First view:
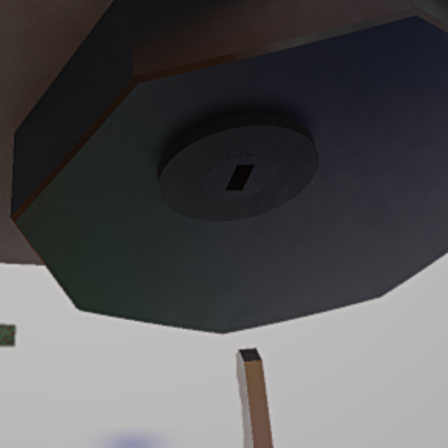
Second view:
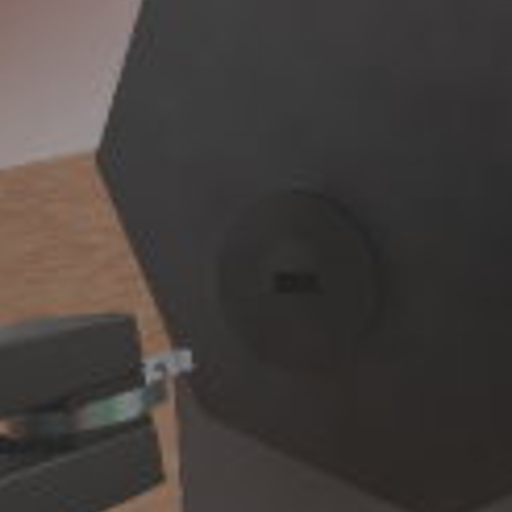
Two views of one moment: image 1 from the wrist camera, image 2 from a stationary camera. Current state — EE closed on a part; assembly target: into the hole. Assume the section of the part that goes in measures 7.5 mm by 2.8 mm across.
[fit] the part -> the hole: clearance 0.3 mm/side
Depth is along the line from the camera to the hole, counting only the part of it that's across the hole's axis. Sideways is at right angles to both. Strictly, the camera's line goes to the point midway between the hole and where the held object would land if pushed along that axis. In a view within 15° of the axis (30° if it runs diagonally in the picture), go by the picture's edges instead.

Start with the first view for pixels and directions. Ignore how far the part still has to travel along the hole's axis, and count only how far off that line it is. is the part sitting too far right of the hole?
no
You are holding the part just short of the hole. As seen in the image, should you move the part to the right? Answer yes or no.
Yes
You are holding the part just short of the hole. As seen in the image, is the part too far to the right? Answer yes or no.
No
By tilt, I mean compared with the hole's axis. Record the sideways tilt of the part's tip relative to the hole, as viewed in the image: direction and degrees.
Right, 2°
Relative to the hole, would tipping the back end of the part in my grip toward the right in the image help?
Yes
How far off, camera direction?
3.0 mm too close to the camera.
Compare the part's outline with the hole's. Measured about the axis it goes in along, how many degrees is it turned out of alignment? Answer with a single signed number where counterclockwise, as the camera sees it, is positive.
+7 degrees
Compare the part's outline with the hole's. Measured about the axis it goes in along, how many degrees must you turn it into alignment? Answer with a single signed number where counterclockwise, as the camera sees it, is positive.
-7 degrees
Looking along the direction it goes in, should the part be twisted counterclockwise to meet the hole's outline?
No.
